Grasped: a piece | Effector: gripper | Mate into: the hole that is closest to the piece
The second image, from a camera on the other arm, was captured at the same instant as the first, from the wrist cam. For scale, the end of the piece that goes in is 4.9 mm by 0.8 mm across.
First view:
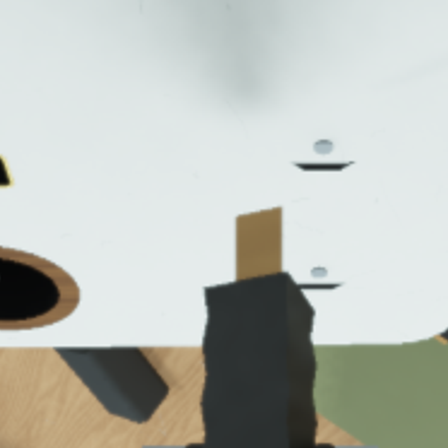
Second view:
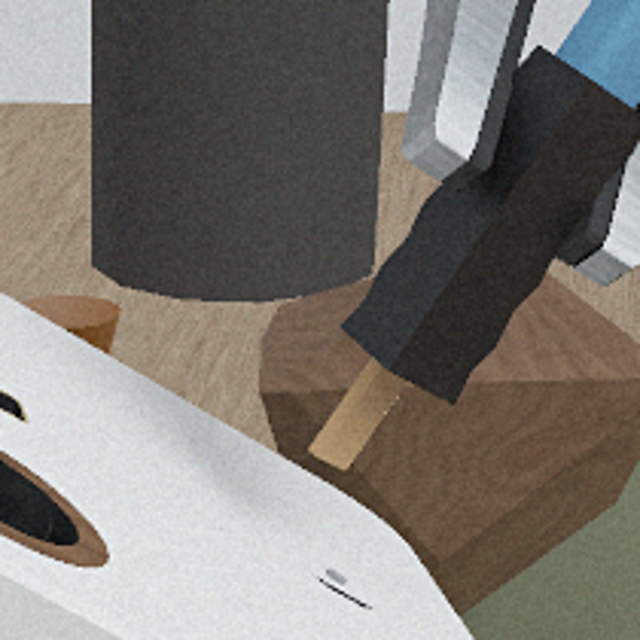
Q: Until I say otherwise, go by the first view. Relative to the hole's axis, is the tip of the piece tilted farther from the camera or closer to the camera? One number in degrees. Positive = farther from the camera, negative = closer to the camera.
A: 0

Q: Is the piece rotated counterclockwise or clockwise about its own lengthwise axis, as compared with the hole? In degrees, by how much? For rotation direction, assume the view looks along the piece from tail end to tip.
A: 20 deg counterclockwise

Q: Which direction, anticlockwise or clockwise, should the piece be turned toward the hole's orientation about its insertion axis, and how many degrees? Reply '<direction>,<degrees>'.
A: clockwise,20

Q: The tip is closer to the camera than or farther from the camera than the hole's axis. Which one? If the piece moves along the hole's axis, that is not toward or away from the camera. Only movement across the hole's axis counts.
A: Closer

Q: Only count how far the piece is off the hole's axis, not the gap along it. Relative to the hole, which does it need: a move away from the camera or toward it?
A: away
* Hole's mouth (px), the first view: (322, 166)
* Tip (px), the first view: (260, 212)
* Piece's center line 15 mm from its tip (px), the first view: (260, 350)
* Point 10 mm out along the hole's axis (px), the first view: (324, 250)
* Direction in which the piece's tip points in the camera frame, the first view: [0.00, -0.92, 0.39]
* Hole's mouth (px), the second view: (345, 594)
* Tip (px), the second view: (329, 462)
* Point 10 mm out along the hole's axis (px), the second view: (414, 497)
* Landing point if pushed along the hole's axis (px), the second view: (274, 542)
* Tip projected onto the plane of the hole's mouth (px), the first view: (260, 142)
